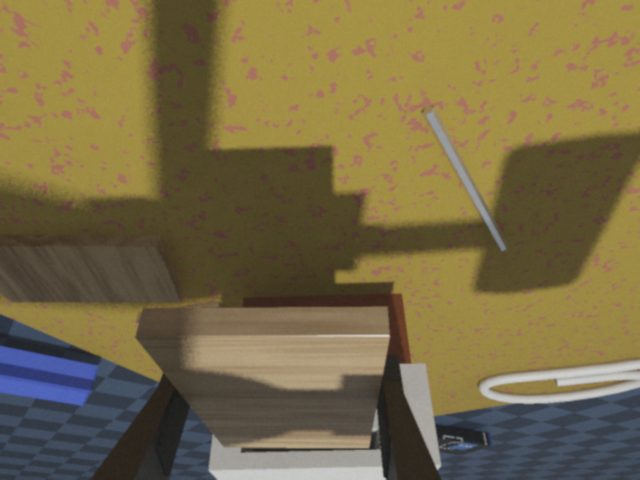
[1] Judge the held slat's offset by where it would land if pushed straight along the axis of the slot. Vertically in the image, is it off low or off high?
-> Low
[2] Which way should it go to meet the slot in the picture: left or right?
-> Right
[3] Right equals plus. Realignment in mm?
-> 4 mm
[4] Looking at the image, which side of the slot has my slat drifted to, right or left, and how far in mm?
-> Left, 4 mm
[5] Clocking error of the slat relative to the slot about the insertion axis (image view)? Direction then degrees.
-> CW 2 deg
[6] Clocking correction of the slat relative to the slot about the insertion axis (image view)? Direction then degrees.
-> CCW 2 deg
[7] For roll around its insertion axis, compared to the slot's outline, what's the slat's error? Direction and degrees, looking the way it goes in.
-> Clockwise 2°
